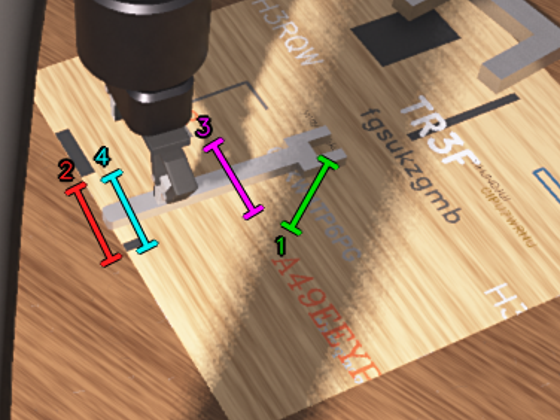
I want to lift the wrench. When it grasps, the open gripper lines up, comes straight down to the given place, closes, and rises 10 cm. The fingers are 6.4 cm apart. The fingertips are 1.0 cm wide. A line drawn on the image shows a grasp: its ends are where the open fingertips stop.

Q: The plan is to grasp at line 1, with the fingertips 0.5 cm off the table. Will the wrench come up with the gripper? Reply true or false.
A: false
